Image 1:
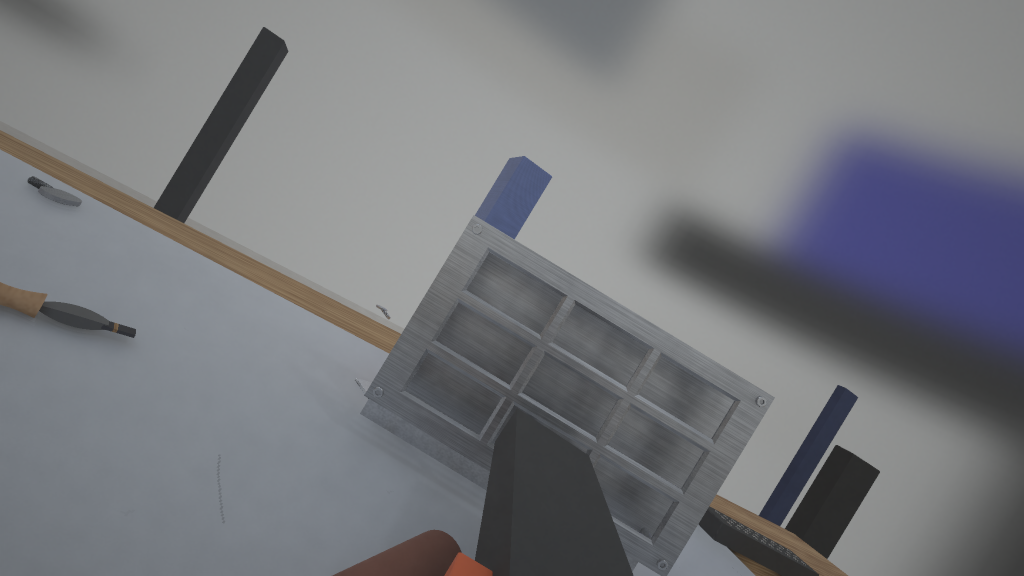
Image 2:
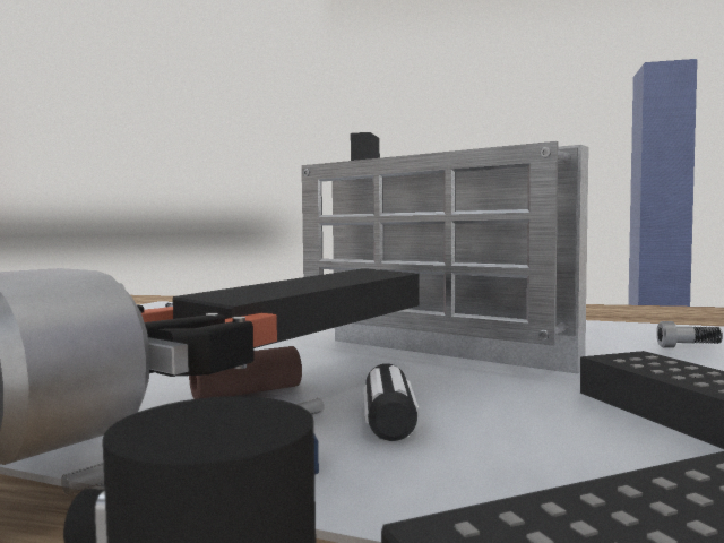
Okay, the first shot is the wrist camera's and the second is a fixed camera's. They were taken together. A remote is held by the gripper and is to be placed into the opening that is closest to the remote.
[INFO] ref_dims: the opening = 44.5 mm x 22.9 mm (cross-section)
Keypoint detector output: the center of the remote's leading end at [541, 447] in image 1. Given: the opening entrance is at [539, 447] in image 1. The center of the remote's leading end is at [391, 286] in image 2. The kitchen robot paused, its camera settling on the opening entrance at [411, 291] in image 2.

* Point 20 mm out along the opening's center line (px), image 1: [542, 460]
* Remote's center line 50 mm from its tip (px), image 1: [546, 492]
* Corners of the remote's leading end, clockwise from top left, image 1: [517, 410], [585, 455], [565, 484], [498, 440]
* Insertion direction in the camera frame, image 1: [0.00, 0.00, 1.00]
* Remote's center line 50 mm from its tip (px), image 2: [338, 296]
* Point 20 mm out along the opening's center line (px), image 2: [393, 294]
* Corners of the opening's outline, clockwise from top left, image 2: [382, 272], [442, 274], [442, 312], [382, 307]
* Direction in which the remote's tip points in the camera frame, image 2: [0.61, -0.09, 0.79]
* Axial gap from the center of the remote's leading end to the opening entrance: 18 mm
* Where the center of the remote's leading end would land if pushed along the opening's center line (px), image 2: [407, 283]
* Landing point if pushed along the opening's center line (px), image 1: [539, 436]
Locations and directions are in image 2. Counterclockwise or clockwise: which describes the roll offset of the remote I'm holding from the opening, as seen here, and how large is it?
Clockwise, 2°.
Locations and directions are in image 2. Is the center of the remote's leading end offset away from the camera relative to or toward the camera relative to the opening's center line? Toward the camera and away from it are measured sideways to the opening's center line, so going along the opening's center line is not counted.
Away
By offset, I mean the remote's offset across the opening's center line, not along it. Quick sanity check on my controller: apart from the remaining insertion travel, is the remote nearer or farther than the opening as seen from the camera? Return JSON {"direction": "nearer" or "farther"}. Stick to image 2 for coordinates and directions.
{"direction": "farther"}
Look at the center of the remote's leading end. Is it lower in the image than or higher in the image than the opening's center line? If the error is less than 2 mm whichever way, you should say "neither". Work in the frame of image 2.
Higher
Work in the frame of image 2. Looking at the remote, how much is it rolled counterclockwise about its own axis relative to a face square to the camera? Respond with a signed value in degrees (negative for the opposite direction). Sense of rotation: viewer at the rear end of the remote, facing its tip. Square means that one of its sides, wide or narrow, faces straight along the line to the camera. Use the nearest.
-14
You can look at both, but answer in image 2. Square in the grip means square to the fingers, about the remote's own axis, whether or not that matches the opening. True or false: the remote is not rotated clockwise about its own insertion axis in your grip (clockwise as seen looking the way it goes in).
False
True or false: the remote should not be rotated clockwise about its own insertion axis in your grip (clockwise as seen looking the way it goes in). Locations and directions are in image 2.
True
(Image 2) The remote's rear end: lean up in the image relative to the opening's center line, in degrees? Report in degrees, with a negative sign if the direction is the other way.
-1
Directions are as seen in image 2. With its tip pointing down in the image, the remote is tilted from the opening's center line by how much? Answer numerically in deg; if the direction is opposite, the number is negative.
-1
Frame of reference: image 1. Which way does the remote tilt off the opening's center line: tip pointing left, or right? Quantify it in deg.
Right, 1 deg
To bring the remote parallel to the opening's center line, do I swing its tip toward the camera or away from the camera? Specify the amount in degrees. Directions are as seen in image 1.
Away, 1 deg
